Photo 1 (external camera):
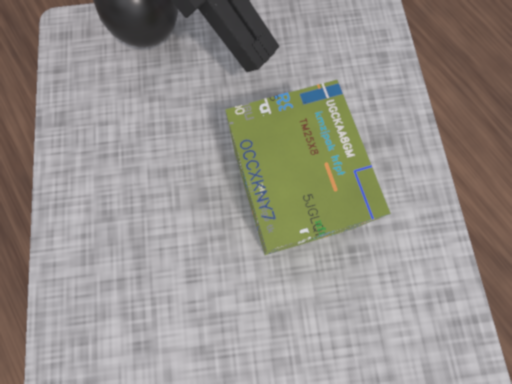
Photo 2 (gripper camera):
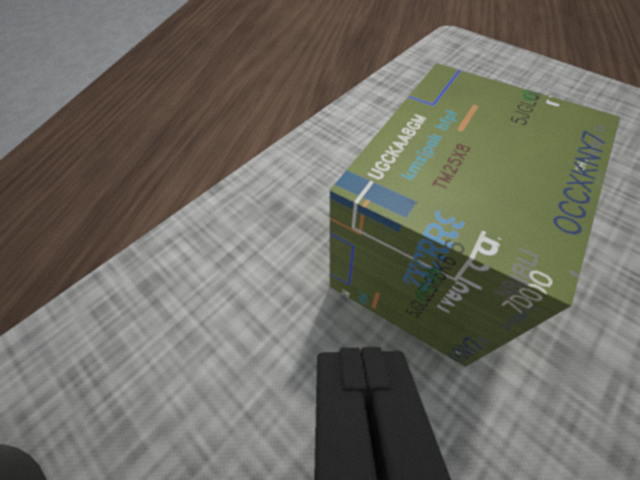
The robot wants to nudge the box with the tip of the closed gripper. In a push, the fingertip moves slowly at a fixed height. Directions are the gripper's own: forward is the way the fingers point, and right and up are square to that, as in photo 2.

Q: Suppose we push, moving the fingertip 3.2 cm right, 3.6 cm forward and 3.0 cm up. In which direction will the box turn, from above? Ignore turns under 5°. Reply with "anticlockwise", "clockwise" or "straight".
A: straight
